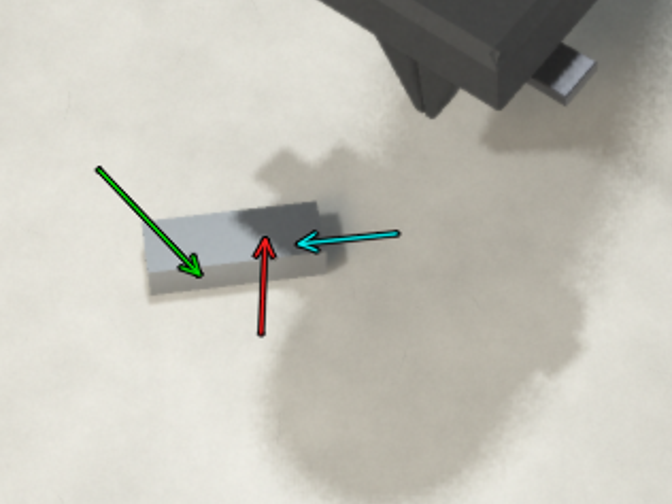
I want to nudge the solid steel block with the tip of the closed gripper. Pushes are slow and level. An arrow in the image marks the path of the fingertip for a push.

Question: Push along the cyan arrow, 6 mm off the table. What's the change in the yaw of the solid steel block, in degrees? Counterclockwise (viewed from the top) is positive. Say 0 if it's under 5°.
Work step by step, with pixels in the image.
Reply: The push goes from [397, 233] to [299, 243].
In the image, it goes mostly left.
The center of mass is at [233, 248].
The push's line passes through the center of mass.
Pushing left, through the center of mass, slides it with almost no turn.
Answer: 0
